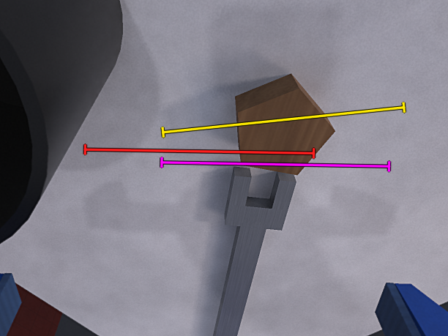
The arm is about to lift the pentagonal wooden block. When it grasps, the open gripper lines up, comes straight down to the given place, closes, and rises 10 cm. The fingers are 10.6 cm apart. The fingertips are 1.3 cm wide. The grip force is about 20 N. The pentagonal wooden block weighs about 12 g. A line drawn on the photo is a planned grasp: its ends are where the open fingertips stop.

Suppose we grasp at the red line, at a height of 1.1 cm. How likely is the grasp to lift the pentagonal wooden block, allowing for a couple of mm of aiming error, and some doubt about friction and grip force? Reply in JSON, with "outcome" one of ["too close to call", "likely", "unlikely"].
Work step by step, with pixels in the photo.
Open fingertips: [85, 149] and [313, 153]
Way in: a finger hits the pentagonal wooden block at [320, 148].
Answer: {"outcome": "unlikely"}
